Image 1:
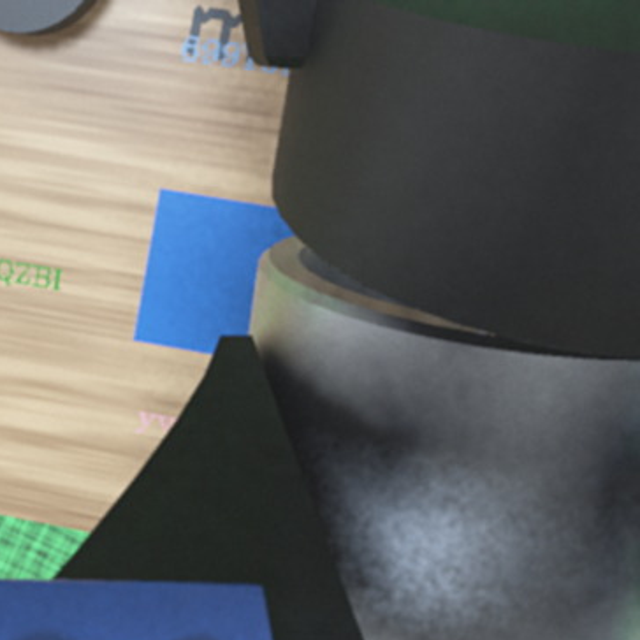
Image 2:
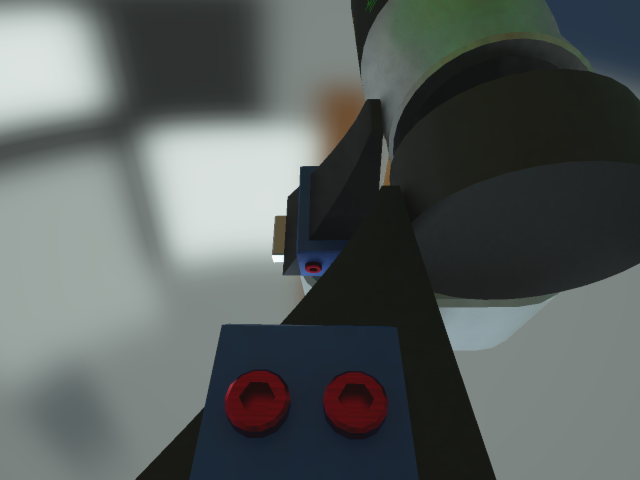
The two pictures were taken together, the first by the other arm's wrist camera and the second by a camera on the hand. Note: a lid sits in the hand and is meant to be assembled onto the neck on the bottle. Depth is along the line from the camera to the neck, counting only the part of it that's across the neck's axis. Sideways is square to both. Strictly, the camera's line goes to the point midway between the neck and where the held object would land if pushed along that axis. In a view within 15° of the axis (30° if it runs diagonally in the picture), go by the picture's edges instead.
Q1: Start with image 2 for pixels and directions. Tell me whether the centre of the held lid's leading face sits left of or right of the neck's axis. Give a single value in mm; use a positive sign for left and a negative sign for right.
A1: -0.2

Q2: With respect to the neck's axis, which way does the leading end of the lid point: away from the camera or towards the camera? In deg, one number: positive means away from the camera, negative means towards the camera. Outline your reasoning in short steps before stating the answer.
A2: Leading end at x=506, y=166
10 mm back along its center line: x=516, y=207
If it were straight, that would be at x=522, y=197
The difference has a component of 7.7 px away from the camera
At about 3.84 px/mm, that's 7.7 / 3.84 = 2.0 mm
Its rear end leans asin(2.0 / 10) = 12° that way, so its leading end points towards the camera
Answer: -12

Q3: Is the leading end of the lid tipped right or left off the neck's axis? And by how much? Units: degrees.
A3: right, 10 degrees

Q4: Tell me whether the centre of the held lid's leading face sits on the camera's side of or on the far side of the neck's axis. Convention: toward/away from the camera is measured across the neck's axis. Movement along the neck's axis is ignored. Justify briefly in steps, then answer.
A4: Image 2: leading end at x=506, y=166, neck at x=490, y=140
Image 1: leading end at x=530, y=208, neck at x=481, y=272
Let g be the gap along the axis, d the offset away from image 2's camera, and s the offset to the right in image 2
s ≈ 0.2 mm
In image 2 it looks 6.2 mm out along the axis: 0.59 g + 0.8 d = 6.2
In image 1 it looks 6.1 mm out along the axis: 0.98 g - 0.11 d + 0.19 s = 6.1
Solving: g = 6.5 mm, d = 2.9 mm
Answer: far side
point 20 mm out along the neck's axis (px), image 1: x=543, y=42
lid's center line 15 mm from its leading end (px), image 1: x=606, y=27
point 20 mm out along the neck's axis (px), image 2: x=522, y=200
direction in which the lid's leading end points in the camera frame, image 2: [0.03, -0.86, 0.51]
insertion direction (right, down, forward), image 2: [0.01, -0.69, 0.72]
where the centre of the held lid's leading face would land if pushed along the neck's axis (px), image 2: x=496, y=149
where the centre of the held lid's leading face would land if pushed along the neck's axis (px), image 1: x=510, y=279

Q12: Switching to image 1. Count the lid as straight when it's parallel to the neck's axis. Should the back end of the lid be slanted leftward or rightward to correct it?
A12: It should be slanted leftward.

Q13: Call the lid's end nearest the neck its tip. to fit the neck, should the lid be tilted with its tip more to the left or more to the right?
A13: right
